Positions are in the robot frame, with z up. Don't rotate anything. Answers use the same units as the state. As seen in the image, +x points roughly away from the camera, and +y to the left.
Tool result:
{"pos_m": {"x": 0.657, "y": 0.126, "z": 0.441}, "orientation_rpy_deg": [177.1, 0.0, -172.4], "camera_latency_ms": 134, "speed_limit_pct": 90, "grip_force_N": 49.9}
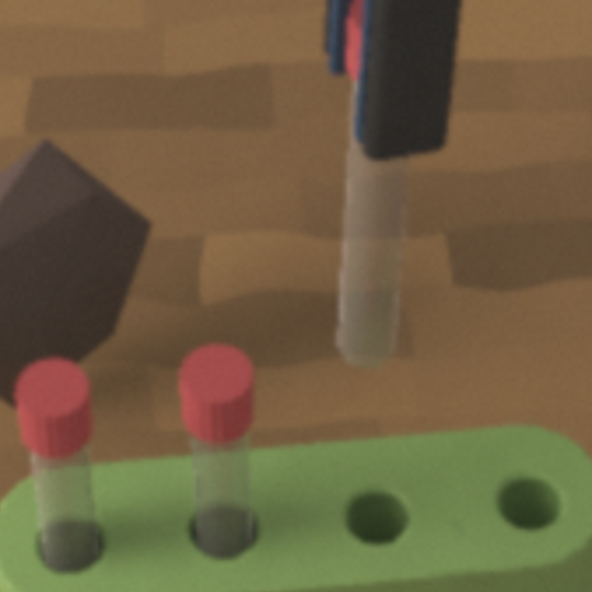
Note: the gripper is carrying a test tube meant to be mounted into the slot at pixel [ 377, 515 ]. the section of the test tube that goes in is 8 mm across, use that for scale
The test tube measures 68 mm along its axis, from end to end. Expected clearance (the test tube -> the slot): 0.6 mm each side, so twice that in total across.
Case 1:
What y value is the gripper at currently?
0.126
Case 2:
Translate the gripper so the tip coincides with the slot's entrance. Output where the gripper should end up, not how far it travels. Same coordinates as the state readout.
{"x": 0.649, "y": 0.125, "z": 0.411}
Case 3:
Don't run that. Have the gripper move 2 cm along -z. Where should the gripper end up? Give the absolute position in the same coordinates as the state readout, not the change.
{"x": 0.657, "y": 0.126, "z": 0.421}
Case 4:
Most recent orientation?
[177.1, 0.0, -172.4]
